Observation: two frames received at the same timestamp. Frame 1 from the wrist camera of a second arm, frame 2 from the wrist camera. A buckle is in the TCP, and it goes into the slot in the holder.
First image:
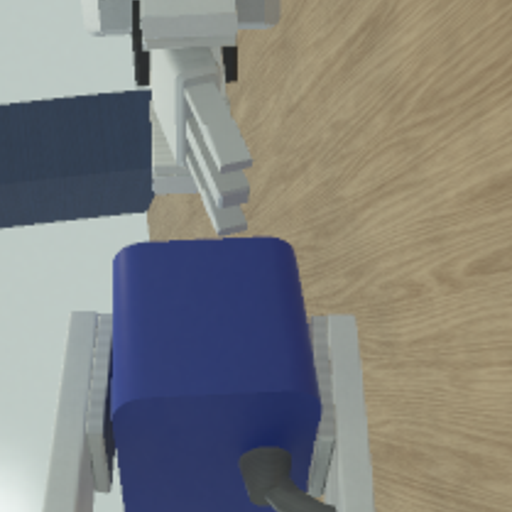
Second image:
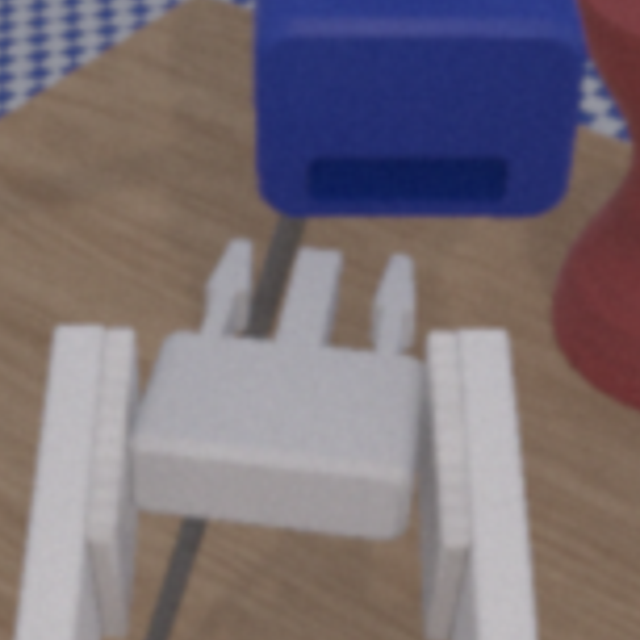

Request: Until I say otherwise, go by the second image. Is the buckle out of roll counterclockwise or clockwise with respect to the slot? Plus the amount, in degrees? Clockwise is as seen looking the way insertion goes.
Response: clockwise, 1°
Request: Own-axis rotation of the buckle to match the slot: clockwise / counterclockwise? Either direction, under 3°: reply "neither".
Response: neither
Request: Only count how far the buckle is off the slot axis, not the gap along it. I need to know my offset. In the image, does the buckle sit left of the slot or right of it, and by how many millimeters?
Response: Left of it, 10.0 mm
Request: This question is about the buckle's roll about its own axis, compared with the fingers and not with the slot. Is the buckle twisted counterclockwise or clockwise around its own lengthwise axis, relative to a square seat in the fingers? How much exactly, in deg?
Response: clockwise, 1°
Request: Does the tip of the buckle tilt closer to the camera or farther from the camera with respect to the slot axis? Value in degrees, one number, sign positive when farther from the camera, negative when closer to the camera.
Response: 15
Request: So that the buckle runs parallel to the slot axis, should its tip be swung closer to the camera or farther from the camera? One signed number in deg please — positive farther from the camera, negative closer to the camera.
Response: -15
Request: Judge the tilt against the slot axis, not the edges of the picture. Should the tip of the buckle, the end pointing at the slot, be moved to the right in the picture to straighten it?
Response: No
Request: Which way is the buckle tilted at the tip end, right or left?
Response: Right
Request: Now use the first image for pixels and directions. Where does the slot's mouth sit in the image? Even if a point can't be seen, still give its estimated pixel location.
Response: (247, 305)
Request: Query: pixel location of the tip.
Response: (234, 199)
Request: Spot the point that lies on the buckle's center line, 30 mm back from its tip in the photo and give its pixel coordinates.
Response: (182, 84)
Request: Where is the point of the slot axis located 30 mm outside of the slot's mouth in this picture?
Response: (231, 187)
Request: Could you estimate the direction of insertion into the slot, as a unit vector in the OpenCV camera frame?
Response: [0.00, 0.77, -0.63]
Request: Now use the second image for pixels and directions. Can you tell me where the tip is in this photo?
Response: (320, 270)
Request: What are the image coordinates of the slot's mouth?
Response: (408, 179)
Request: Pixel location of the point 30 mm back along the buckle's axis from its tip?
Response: (277, 443)
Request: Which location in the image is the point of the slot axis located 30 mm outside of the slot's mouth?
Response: (423, 384)
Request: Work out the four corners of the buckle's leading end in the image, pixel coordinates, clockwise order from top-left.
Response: (231, 239), (411, 257), (408, 302), (231, 284)
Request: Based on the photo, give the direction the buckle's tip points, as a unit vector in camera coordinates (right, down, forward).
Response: [0.24, -0.58, 0.78]
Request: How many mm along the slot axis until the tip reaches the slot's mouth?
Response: 15.2 mm
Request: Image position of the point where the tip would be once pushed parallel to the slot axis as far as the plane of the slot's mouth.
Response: (318, 173)
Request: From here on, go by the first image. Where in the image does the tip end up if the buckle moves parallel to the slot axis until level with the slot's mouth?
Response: (243, 263)
